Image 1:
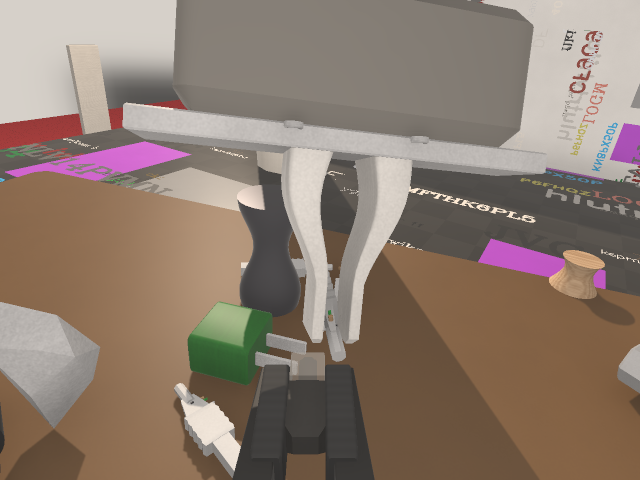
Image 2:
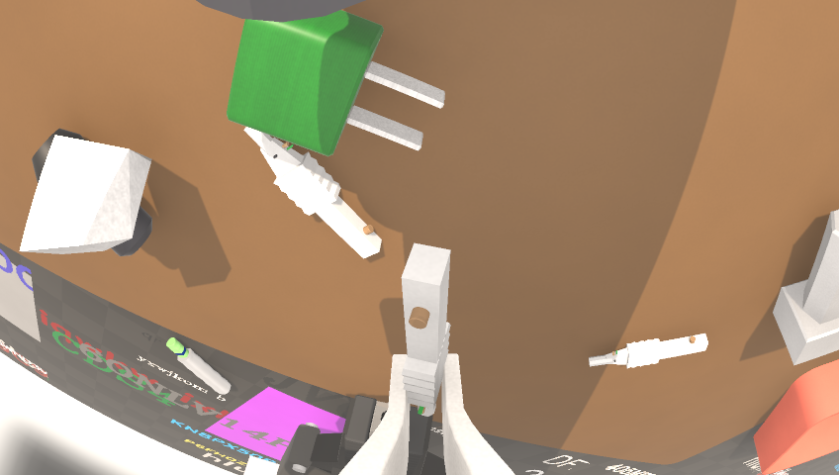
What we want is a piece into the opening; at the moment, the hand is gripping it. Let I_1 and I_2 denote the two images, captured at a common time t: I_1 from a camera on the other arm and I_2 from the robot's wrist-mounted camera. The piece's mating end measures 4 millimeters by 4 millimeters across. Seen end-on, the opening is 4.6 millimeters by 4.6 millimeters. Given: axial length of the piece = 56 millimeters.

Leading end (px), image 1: [338, 356]
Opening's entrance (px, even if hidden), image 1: [308, 363]
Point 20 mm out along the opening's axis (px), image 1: [309, 316]
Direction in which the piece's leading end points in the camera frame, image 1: [0.15, 0.51, -0.85]
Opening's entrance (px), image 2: [390, 418]
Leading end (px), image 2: [427, 409]
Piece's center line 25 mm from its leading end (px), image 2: [426, 363]
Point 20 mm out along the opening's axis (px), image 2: [398, 383]
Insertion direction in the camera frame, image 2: [-0.14, 0.70, 0.70]
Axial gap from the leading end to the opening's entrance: 5.2 mm
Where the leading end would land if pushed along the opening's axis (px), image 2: [423, 416]
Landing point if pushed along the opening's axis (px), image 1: [339, 370]

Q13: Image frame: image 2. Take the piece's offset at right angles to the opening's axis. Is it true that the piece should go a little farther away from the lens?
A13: No

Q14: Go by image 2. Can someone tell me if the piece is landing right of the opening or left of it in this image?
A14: It's landing right of it.

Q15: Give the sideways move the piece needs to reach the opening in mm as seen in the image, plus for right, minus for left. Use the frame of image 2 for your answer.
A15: -7.9 mm

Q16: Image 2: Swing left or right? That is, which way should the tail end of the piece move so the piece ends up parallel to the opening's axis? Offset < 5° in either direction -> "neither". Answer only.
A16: Right

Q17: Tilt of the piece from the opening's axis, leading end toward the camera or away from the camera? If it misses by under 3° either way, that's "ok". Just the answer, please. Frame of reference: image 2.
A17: Away

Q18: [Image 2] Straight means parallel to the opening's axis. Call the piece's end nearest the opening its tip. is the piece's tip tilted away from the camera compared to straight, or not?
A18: yes

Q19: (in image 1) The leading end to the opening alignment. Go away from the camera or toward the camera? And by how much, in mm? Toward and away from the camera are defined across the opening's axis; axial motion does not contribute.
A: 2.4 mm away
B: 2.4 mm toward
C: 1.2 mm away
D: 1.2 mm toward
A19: B
